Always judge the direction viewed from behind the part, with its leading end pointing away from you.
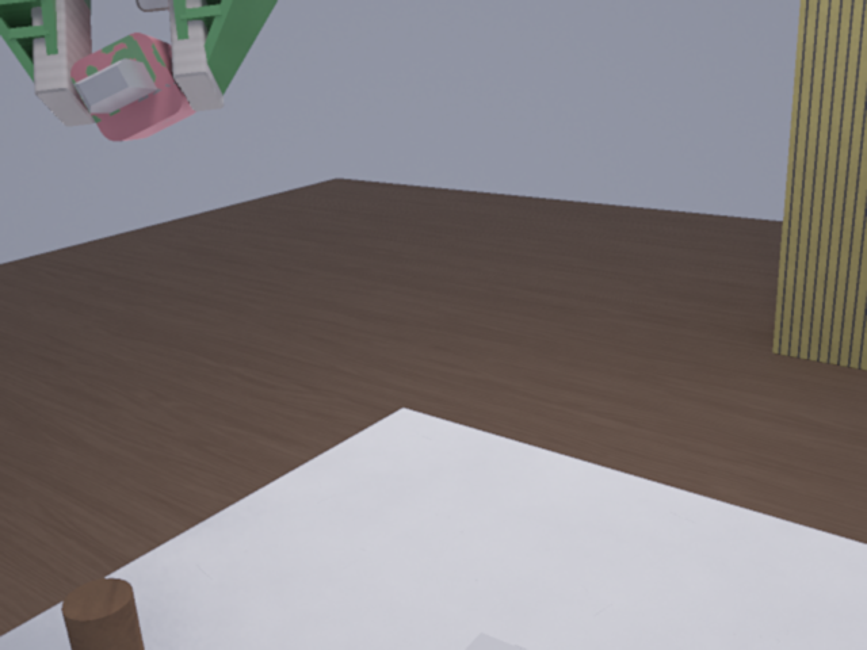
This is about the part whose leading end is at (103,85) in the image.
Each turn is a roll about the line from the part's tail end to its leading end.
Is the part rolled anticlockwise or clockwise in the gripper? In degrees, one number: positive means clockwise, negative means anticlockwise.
+19.2
